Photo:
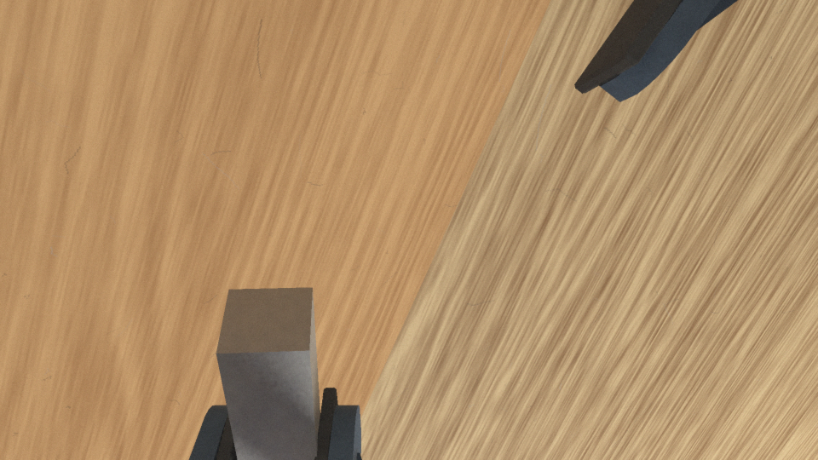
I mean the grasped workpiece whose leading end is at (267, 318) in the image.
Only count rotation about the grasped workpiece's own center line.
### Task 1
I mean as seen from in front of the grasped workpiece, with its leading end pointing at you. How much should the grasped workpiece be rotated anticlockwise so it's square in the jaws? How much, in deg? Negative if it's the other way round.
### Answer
-5

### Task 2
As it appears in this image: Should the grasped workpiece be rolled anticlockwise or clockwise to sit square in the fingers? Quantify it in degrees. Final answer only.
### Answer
Clockwise, 5°

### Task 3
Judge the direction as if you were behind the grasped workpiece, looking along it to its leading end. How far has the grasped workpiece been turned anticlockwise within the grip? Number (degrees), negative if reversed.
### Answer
-5
